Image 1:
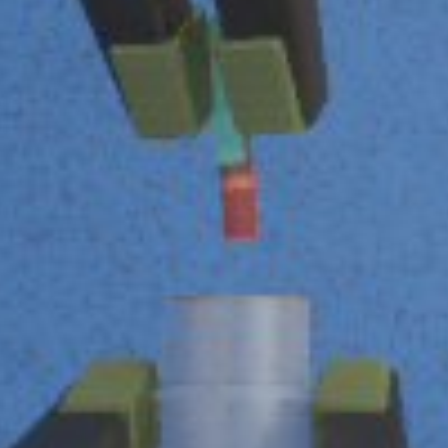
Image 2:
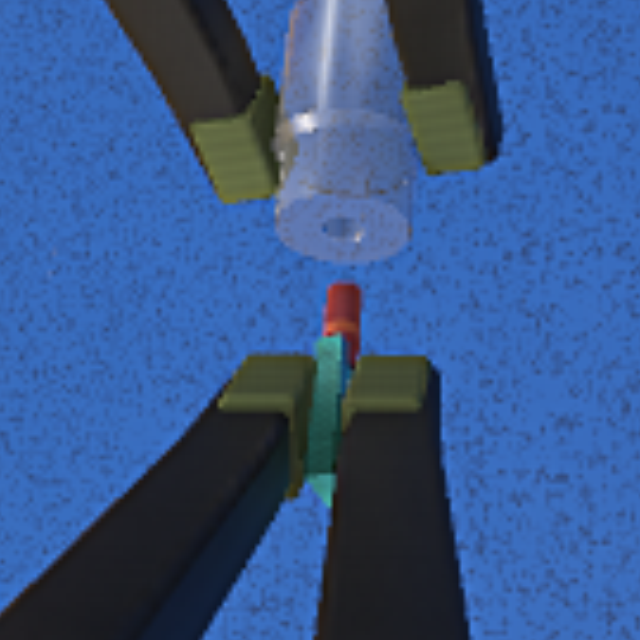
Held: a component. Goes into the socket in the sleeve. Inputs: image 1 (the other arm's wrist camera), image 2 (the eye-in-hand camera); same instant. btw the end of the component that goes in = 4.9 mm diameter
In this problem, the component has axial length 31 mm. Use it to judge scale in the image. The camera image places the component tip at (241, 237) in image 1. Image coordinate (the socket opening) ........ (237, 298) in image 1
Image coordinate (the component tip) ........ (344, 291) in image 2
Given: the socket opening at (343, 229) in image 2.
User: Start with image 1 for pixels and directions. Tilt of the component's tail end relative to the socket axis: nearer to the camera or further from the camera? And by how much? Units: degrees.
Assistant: 7.5° nearer

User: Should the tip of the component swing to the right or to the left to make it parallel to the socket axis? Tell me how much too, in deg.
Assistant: 5.7° left

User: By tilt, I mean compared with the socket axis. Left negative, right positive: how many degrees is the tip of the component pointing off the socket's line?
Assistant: 5.7°

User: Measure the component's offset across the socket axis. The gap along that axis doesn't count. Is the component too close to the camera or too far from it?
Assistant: Too far

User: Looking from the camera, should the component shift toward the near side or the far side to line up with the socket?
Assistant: Near side
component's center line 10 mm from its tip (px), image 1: (235, 165)
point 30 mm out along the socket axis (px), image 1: (242, 83)
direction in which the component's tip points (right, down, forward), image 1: [0.08, 1.00, -0.03]
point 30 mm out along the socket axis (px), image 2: (324, 431)
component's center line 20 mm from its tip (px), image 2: (336, 416)
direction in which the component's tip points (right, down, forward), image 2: [-0.06, -0.71, 0.70]
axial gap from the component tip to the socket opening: 8.6 mm
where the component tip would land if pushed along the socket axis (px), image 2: (349, 237)
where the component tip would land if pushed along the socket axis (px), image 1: (239, 299)
